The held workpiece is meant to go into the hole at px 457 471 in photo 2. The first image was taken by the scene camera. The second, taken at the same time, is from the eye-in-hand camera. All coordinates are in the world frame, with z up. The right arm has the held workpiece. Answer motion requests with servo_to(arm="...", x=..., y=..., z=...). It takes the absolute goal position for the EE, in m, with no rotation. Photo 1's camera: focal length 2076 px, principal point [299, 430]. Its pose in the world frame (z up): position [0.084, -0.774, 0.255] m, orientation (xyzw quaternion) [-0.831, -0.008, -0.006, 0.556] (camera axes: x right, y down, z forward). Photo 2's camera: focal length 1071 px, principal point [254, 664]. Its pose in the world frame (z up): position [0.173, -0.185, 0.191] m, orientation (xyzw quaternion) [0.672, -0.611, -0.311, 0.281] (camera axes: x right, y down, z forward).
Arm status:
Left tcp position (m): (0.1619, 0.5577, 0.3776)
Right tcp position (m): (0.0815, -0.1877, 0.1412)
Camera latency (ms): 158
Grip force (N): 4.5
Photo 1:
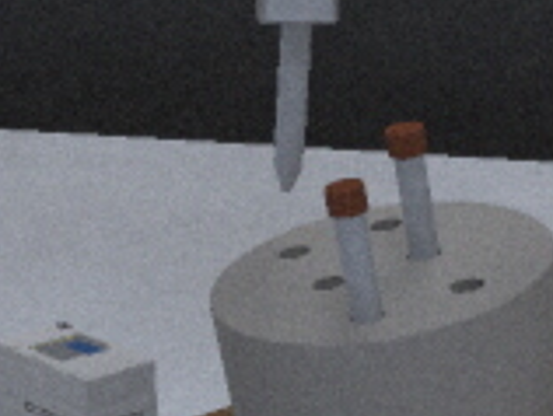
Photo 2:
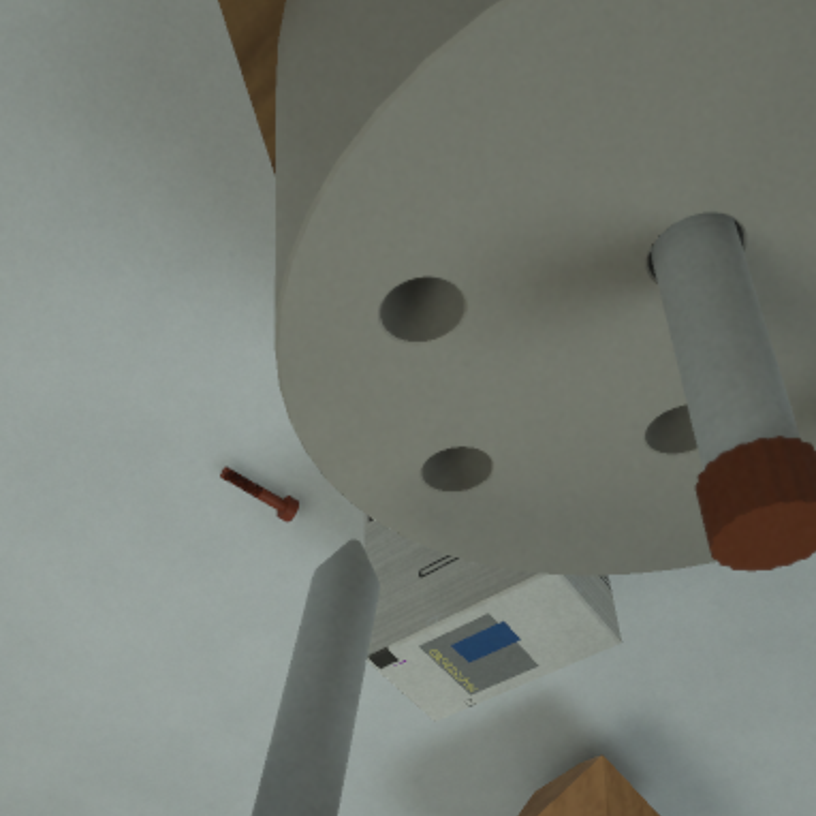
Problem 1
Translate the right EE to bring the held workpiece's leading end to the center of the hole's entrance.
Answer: servo_to(arm="right", x=0.0840, y=-0.2010, z=0.1275)
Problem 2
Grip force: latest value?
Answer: 4.5 N
